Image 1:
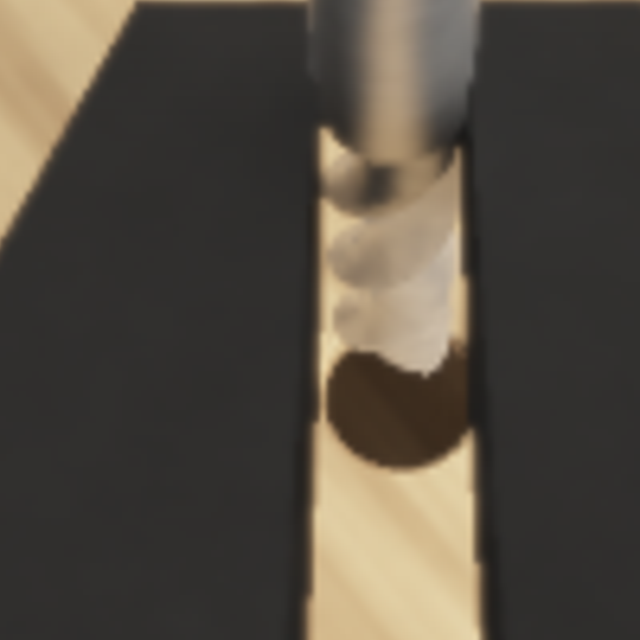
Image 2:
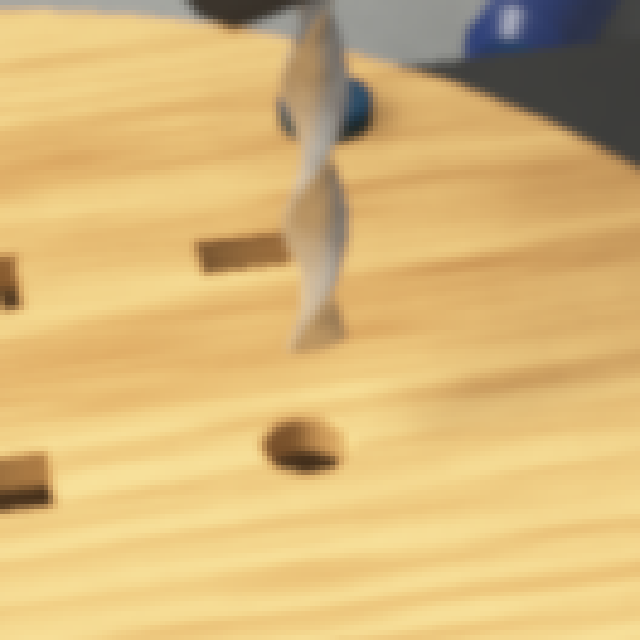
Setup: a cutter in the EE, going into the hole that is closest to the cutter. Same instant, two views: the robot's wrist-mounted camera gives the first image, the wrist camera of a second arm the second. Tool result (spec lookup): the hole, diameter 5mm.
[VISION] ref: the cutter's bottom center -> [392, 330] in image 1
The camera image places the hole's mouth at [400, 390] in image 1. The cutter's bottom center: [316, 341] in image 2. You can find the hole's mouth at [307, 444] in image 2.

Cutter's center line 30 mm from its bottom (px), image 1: [392, 83]
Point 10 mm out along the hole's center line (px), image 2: [305, 302]
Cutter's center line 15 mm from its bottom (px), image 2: [314, 111]
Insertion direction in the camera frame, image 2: [0.05, 0.76, 0.64]
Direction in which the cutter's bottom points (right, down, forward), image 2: [0.05, 0.76, 0.64]
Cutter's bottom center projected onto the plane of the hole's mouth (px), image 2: [317, 444]
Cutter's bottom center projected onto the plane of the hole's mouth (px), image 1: [392, 373]

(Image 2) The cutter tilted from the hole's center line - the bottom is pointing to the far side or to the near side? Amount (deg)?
0 degrees

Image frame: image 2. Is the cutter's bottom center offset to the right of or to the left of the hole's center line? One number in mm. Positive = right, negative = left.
0.6

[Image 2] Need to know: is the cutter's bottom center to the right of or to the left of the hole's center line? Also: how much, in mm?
Right, 0.6 mm
